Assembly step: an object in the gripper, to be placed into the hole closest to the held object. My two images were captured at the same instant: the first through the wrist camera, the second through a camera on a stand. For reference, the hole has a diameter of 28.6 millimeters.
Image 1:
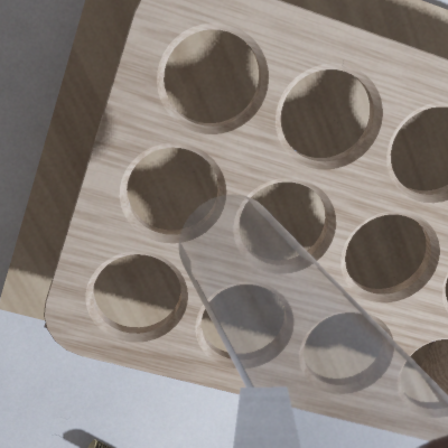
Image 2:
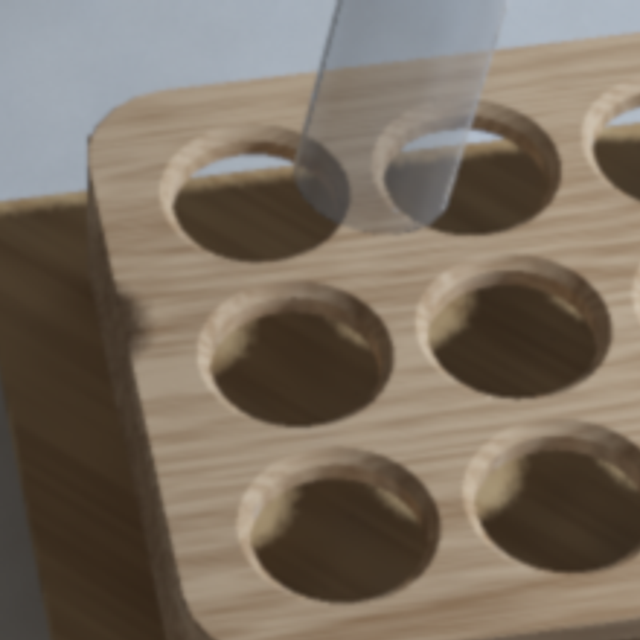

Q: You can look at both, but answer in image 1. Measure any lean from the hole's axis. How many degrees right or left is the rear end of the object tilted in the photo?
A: 10° right.
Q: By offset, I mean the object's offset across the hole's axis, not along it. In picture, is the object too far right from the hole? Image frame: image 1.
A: Yes
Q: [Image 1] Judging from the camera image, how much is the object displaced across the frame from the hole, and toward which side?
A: 12 mm toward the right
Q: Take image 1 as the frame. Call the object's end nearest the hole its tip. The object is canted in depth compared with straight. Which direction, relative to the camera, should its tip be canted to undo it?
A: Away from the camera
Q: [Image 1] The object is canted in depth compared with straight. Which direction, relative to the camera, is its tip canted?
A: Toward the camera
